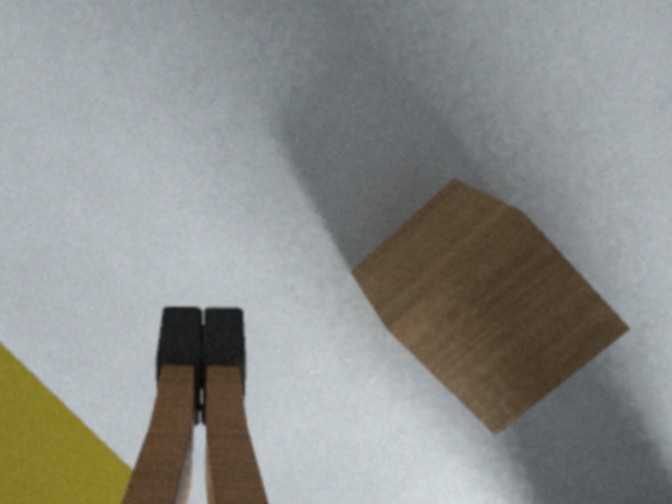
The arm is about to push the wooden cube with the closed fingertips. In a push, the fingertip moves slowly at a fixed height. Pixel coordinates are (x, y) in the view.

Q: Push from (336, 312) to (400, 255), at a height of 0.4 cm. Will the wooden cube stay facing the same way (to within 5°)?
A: No
